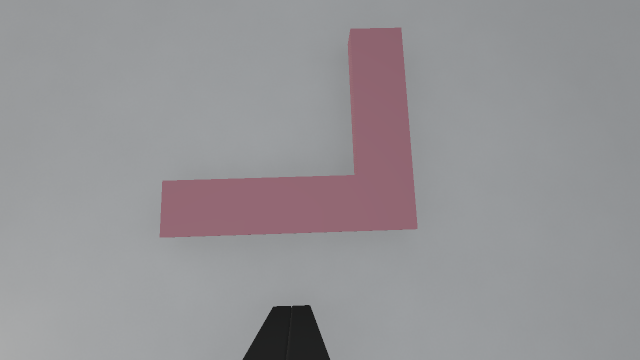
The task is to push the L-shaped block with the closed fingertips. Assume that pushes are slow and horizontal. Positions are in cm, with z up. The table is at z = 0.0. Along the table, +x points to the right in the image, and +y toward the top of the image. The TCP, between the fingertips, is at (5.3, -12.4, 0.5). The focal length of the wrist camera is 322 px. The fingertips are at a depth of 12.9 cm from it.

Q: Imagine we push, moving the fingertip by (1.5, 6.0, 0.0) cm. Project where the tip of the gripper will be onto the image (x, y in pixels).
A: (328, 167)

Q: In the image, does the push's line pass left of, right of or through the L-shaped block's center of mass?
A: Through it

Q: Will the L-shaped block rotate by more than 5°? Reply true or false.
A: false
